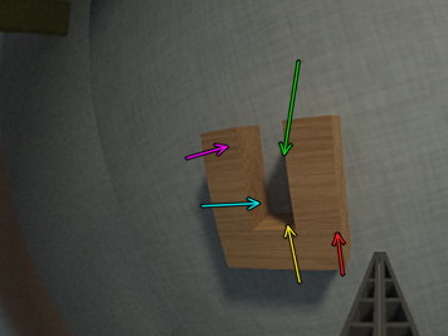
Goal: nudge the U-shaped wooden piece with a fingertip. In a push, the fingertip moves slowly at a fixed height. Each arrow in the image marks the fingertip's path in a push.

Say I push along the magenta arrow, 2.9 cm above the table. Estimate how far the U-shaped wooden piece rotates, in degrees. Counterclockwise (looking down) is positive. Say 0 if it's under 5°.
-12

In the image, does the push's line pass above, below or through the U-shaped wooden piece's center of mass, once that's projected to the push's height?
Above it

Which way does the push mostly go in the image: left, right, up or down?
right
